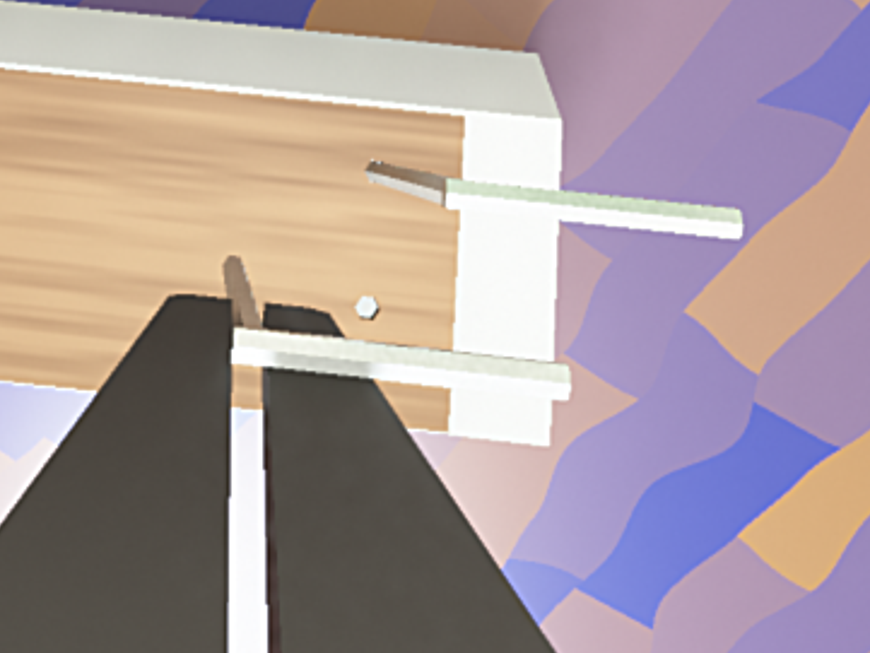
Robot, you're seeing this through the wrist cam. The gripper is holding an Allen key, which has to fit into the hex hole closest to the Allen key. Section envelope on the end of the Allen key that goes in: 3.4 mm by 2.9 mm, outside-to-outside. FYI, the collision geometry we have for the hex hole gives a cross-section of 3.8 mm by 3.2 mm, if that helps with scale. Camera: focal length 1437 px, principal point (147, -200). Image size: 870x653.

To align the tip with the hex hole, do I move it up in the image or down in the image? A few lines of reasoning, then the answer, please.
Tip at (233, 266), hex hole at (367, 308)
Gap along the axis ≈ 13.9 mm
Pushed straight in, it lands at (231, 257)
Its miss has a component of 50.2 px up in the image
Scale that way ≈ 6.82 px/mm
Offset = 50.2 / 6.82 = 7.4 mm
=> Down

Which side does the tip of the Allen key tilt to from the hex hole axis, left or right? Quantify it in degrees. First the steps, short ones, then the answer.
Tip at (233, 266)
50 mm back along its center line: (242, 306)
If it were straight, that would be at (241, 308)
The difference has a component of 1.2 px right
At about 8.99 px/mm, that's 1.2 / 8.99 = 0.1 mm
Its rear end leans asin(0.1 / 50) = 0° that way
=> 0°

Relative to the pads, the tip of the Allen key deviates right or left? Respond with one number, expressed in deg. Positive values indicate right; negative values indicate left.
0
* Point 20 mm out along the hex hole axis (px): (383, 326)
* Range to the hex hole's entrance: 23.6 cm
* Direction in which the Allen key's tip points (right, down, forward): [0.04, 0.23, 0.97]
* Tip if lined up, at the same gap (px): (378, 320)
